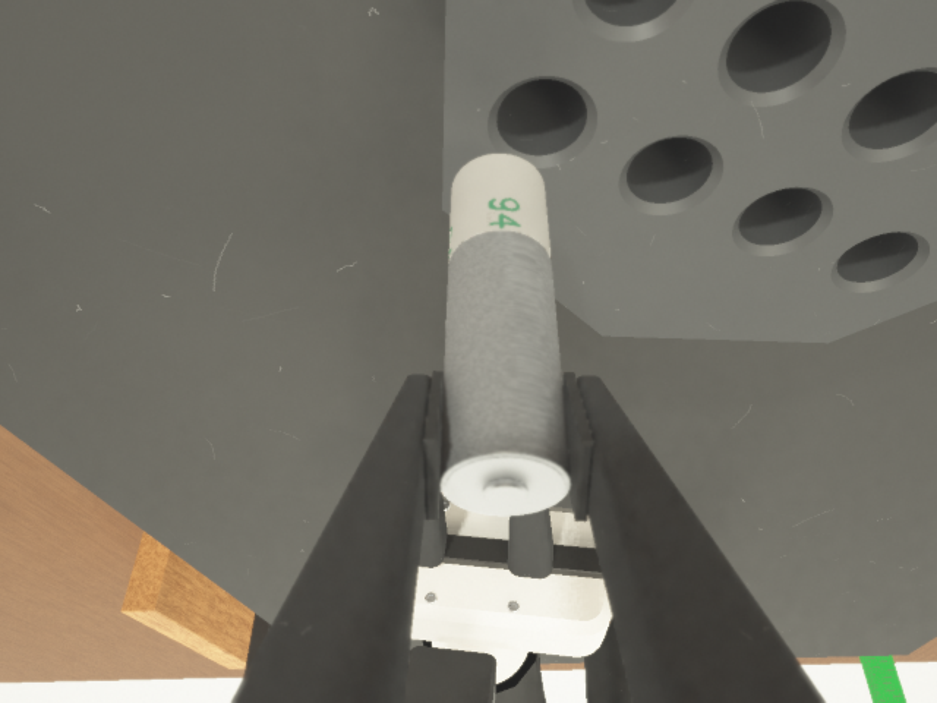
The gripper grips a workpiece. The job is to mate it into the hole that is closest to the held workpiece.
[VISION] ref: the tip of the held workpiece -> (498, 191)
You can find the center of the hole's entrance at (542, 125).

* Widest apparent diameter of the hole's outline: 92 px
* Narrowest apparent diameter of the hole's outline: 75 px
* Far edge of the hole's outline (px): (543, 161)
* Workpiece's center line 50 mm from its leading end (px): (503, 399)
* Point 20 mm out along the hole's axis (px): (547, 188)
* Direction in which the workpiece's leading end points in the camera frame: [0.01, -0.78, 0.63]
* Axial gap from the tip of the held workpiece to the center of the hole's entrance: 21.2 mm
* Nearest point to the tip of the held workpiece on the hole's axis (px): (548, 192)
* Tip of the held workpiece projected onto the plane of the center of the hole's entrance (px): (496, 124)
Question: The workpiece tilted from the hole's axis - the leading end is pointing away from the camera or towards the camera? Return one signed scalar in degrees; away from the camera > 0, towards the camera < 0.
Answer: 4
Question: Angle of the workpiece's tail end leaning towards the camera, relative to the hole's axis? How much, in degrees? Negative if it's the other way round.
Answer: 4
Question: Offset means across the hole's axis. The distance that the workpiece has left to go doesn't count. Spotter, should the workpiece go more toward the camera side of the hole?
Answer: No
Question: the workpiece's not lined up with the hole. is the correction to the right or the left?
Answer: to the right
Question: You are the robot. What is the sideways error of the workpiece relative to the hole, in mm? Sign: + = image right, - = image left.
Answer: -9.8 mm
